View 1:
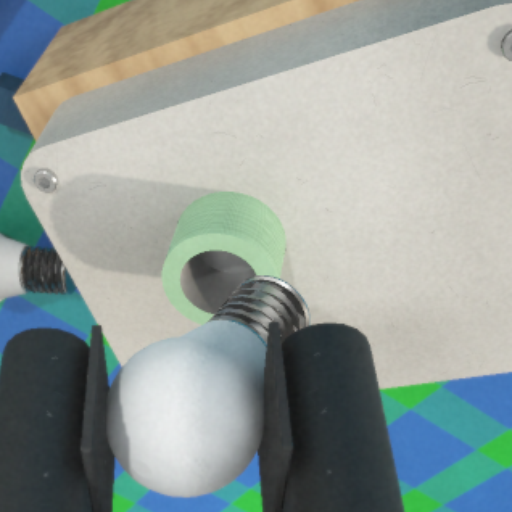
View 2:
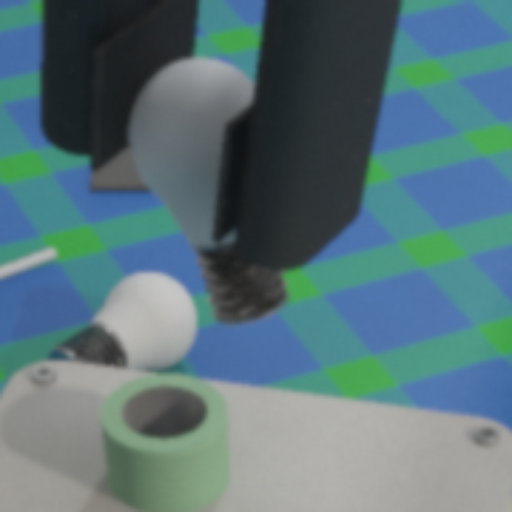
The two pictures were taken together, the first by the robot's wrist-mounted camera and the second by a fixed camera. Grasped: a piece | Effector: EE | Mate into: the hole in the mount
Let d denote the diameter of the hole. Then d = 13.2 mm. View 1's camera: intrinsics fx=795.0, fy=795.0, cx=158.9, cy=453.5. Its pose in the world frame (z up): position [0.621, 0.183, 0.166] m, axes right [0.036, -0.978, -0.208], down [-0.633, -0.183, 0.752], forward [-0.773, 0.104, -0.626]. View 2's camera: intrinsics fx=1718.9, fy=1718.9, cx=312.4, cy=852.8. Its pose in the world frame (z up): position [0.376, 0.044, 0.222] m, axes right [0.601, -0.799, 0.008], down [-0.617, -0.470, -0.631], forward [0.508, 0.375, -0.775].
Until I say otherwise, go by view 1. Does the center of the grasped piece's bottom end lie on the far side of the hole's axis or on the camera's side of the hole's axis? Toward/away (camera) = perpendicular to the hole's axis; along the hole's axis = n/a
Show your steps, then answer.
View 1: leading end at (273, 310), hole at (219, 284)
View 2: leading end at (252, 308), hole at (164, 411)
Let g be the gap along the axis, d the offset away from view 1's camera, and s the offset to the right in view 1
s ≈ 9.0 mm
In view 1 it looks 1.6 mm out along the axis: 0.62 g + 0.78 d - 0.04 s = 1.6
In view 2 it looks 13.9 mm out along the axis: 0.81 g - 0.41 d - 0.42 s = 13.9
Solving: g = 16.5 mm, d = -10.6 mm
=> camera's side
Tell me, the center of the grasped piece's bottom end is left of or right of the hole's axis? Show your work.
Leading end at (273, 310), hole at (219, 284)
Gap along the axis ≈ 16.5 mm
Pushed straight in, it lands at (286, 241)
Its miss has a component of 56.1 px right
Scale that way ≈ 6.26 px/mm
Offset = 56.1 / 6.26 = 9.0 mm
=> right
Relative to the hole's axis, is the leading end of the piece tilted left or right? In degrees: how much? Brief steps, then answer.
Leading end at (273, 310)
30 mm back along its center line: (162, 444)
If it were straight, that would be at (243, 472)
The difference has a component of 85.7 px left
At about 8.41 px/mm, that's 85.7 / 8.41 = 10.2 mm
Its rear end leans asin(10.2 / 30) = 20° that way, so its leading end points right
=> 20° right
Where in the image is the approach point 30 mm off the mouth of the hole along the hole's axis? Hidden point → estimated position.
(185, 414)
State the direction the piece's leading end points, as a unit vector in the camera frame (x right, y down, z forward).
[0.53, -0.64, 0.56]
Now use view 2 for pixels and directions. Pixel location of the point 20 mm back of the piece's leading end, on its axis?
(212, 172)
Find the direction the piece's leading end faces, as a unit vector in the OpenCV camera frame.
[0.26, 0.76, 0.60]
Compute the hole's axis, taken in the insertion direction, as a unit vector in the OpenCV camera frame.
[-0.01, 0.63, 0.78]
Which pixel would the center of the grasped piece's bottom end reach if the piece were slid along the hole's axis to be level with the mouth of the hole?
(254, 403)
